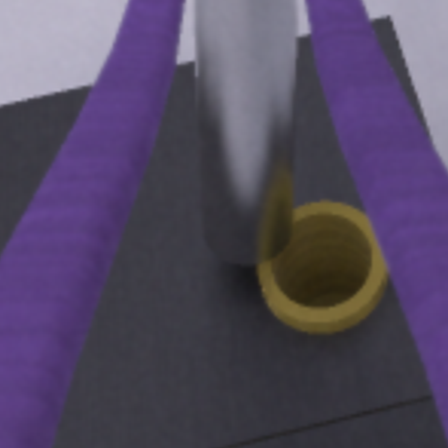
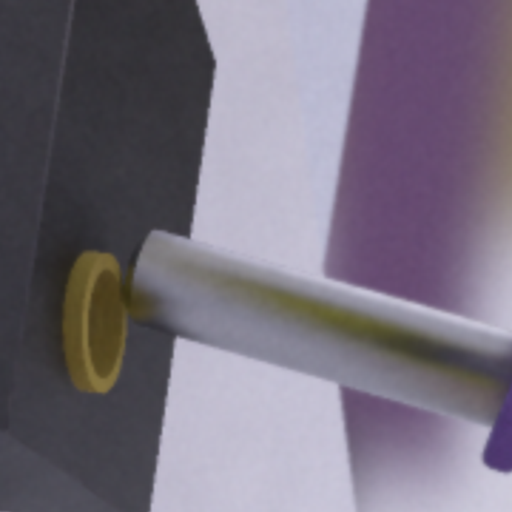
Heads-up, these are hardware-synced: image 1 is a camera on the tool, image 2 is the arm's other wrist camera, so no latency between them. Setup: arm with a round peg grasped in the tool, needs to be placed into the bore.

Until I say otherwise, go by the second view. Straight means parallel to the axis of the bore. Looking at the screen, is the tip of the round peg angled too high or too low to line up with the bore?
Too high
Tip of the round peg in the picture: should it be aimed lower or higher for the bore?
lower
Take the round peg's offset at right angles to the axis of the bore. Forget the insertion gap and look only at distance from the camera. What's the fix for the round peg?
Move it toward the camera.
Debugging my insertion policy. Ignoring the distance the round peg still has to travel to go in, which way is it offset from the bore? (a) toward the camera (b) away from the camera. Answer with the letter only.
b
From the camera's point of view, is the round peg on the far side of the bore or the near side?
The far side
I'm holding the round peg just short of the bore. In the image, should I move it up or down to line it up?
down
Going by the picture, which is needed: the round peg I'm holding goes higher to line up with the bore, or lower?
lower
